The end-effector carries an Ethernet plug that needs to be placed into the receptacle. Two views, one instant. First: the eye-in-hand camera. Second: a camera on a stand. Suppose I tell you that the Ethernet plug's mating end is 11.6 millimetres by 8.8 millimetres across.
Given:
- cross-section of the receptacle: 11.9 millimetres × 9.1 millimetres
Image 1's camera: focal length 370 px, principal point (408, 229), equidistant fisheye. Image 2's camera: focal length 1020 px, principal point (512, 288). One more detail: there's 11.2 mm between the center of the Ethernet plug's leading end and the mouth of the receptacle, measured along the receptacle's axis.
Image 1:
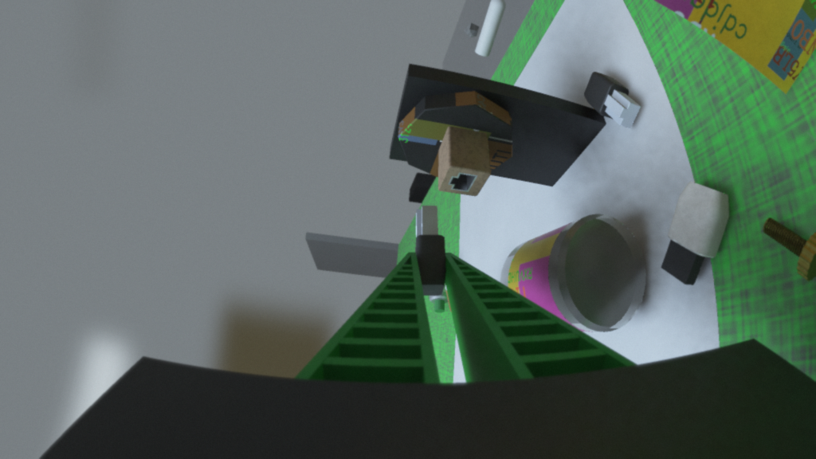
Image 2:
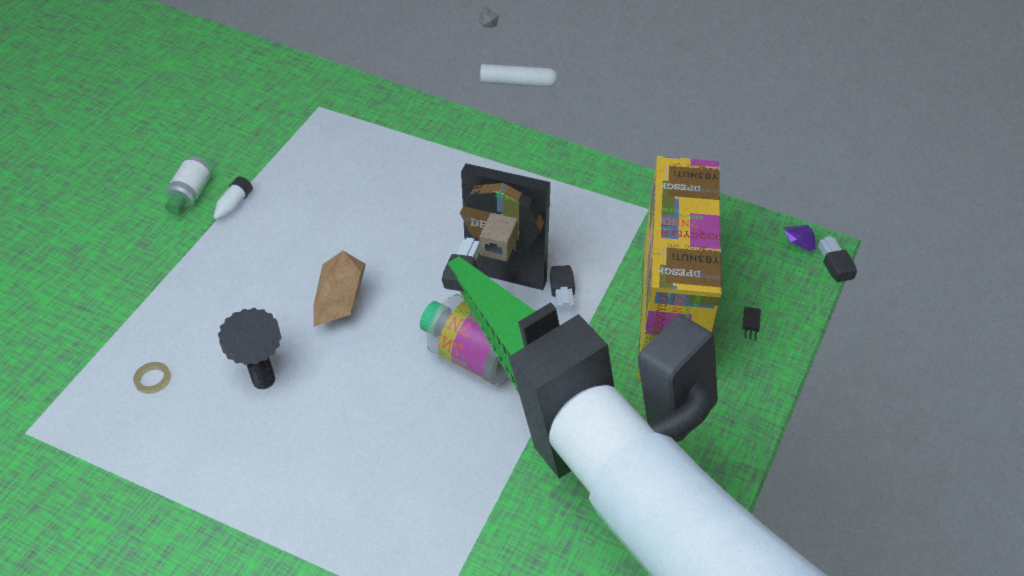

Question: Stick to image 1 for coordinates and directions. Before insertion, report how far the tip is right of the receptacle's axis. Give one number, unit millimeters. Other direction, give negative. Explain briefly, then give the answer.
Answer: Tip at (428, 212), receptacle at (463, 182)
Gap along the axis ≈ 11.2 mm
Pushed straight in, it lands at (429, 190)
Its miss has a component of 34.7 px left
Scale that way ≈ 2.23 px/mm
Offset = 34.7 / 2.23 = 15.6 mm
Answer: -15.6
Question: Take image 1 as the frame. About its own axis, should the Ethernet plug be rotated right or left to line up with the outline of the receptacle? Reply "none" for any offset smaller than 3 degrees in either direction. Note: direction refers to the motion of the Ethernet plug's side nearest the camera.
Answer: right
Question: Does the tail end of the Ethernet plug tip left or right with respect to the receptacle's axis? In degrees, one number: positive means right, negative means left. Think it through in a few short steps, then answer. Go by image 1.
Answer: Tip at (428, 212)
30 mm back along its center line: (430, 276)
If it were straight, that would be at (426, 276)
The difference has a component of 3.6 px right
At about 2.45 px/mm, that's 3.6 / 2.45 = 1.5 mm
Its tail end leans asin(1.5 / 30) = 3° that way, so its tip points left
Answer: +3
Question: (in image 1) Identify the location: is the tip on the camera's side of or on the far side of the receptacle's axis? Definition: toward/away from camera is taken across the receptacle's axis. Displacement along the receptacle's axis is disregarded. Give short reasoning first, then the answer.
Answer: Image 1: tip at (428, 212), receptacle at (463, 182)
Image 2: tip at (472, 243), receptacle at (493, 249)
Let g be the gap along the axis, d the offset away from image 1's camera, and s the offset to the right in image 1
s ≈ -15.6 mm
In image 1 it looks 12.5 mm out along the axis: 0.82 g + 0.57 d + 0.03 s = 12.5
In image 2 it looks -14.0 mm across the axis (right is positive): -0.85 d + 0.53 s = -14.0
Solving: g = 11.1 mm, d = 6.7 mm
Answer: far side
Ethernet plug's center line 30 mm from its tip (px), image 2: (456, 278)
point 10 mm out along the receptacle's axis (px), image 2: (488, 259)
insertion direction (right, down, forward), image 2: [0.31, -0.72, 0.62]
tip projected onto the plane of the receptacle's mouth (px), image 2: (477, 231)
